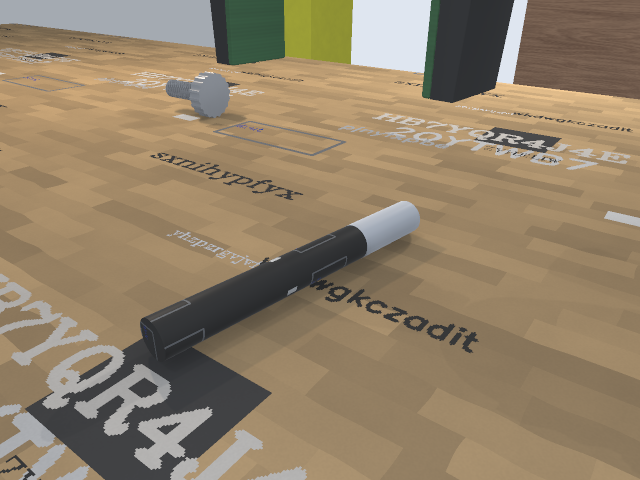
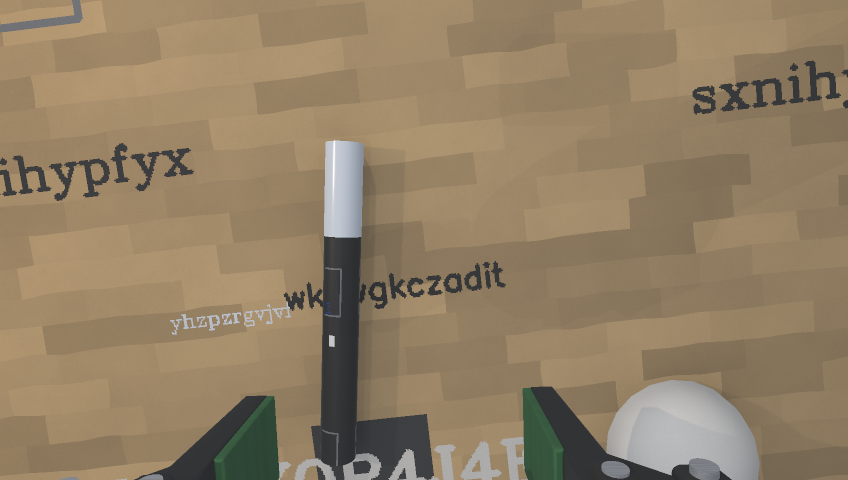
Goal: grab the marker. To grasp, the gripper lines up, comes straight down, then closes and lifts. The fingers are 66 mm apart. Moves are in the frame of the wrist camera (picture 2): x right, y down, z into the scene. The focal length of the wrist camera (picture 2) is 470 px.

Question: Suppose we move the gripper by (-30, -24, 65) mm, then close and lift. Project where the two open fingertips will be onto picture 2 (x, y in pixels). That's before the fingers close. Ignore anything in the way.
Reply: (253, 311) and (415, 305)

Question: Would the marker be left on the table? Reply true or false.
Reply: true

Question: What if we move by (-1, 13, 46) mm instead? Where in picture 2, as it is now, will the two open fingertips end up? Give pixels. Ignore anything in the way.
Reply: (314, 420) and (495, 414)
